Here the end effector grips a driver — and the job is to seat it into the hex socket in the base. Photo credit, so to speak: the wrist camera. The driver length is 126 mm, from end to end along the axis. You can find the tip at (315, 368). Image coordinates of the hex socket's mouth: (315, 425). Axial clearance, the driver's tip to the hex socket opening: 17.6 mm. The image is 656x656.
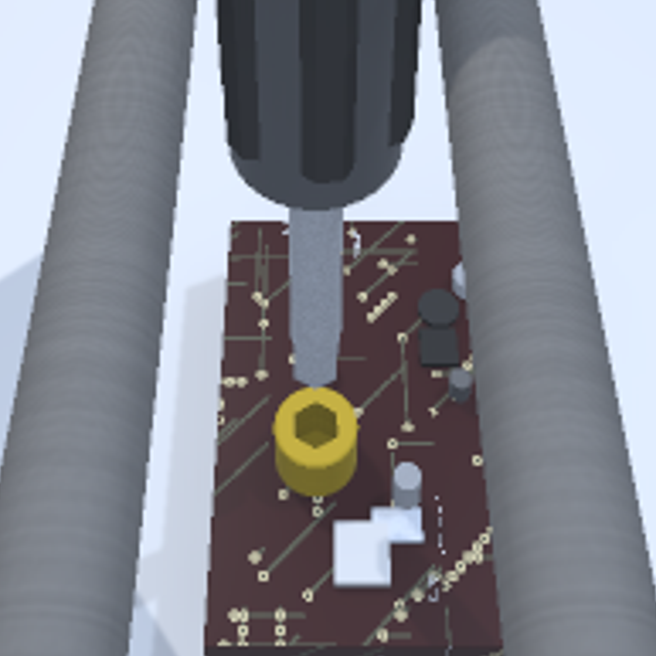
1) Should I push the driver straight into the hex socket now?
Yes. It's lined up and straight, so slide it straight in.
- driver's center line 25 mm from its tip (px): (315, 277)
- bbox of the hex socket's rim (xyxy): [294, 403, 337, 447]
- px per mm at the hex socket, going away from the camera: 5.7
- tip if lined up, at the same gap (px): (315, 368)
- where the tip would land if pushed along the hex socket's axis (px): (316, 425)
